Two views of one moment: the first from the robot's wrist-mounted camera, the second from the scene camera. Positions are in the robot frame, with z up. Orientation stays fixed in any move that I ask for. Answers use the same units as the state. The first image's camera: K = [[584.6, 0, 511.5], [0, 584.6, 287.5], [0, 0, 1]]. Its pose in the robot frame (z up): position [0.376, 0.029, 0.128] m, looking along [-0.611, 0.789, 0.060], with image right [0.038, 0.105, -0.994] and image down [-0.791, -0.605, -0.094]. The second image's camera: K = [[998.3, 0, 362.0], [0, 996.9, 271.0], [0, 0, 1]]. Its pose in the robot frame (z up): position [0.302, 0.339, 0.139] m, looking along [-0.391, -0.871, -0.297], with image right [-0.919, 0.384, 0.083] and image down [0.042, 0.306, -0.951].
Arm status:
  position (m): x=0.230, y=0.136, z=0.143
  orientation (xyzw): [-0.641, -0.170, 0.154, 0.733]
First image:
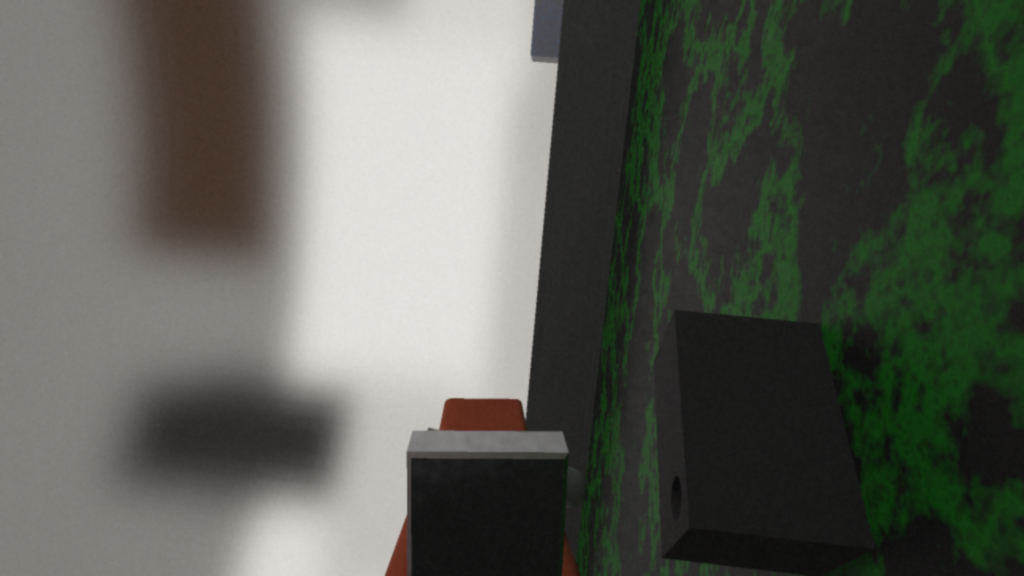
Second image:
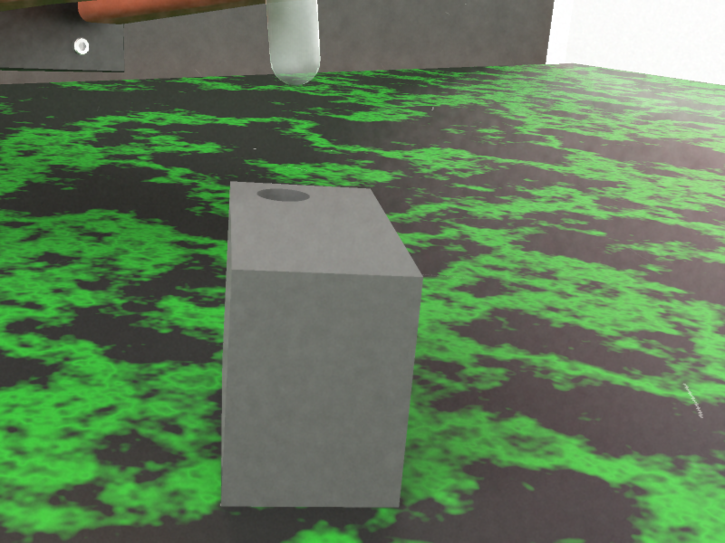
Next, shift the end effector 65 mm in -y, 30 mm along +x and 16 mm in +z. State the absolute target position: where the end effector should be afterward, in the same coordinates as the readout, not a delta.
x=0.260, y=0.071, z=0.159

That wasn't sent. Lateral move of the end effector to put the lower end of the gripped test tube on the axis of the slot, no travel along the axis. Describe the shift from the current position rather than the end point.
x=0.002, y=0.000, z=0.000
